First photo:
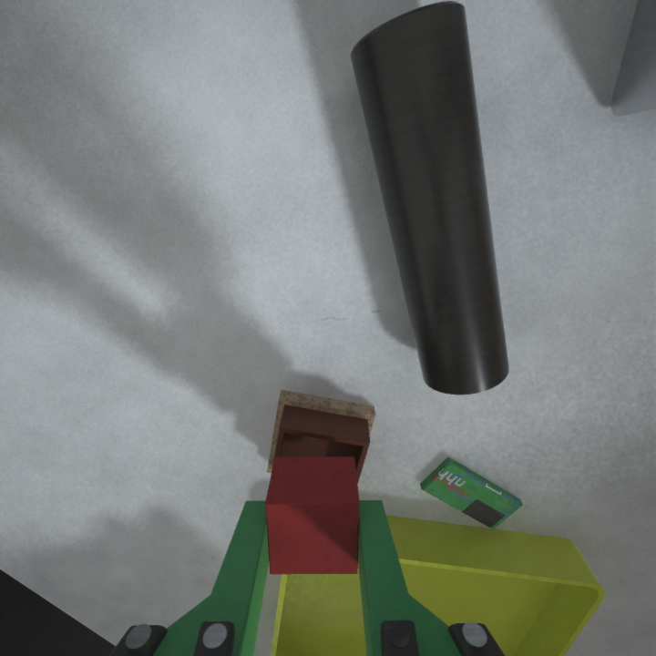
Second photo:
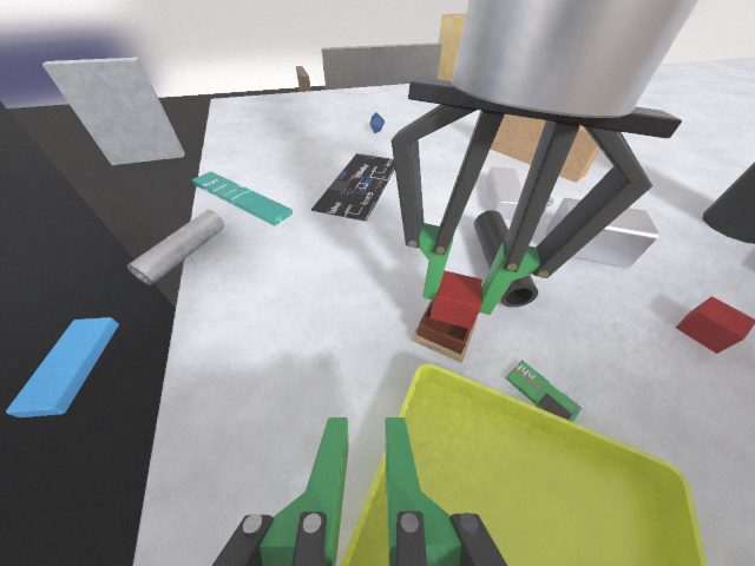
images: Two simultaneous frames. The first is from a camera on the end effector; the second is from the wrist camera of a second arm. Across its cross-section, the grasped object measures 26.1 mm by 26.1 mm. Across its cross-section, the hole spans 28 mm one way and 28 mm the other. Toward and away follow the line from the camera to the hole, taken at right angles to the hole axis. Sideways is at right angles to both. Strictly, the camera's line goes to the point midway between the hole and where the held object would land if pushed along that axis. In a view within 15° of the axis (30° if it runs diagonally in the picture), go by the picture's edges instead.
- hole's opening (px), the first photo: (316, 469)
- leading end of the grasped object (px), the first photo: (315, 489)
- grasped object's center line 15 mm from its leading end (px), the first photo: (313, 524)
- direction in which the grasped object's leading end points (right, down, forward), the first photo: [0.00, -0.29, 0.96]
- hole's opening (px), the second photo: (449, 316)
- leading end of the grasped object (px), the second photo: (452, 309)
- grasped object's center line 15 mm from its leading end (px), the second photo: (458, 293)
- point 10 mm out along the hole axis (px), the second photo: (452, 308)
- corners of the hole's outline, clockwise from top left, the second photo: (437, 295), (474, 310), (463, 341), (422, 323)
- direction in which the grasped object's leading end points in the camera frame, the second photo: [-0.08, 0.73, 0.68]
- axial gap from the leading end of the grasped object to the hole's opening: 8.6 mm
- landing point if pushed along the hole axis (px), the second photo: (449, 317)
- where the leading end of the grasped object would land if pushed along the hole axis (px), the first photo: (316, 470)
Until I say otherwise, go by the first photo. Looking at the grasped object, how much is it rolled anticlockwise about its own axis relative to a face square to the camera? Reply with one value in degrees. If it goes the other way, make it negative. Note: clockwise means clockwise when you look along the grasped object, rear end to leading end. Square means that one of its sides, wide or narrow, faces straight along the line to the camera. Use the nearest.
+3
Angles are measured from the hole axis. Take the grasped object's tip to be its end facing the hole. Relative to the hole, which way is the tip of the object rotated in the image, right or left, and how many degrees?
Left, 2 degrees
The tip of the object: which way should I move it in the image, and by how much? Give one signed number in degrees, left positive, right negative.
-2°
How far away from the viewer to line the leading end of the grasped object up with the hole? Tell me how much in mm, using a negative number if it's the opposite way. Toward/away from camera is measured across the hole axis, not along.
-0.2
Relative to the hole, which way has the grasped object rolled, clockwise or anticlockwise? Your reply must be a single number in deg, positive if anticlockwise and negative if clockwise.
+11
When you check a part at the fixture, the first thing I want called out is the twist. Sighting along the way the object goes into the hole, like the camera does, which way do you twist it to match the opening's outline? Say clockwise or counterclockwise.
clockwise
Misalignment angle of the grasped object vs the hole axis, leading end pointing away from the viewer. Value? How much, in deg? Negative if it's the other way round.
+6
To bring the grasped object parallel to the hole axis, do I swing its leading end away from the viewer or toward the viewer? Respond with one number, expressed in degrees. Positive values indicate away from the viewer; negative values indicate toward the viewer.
-6
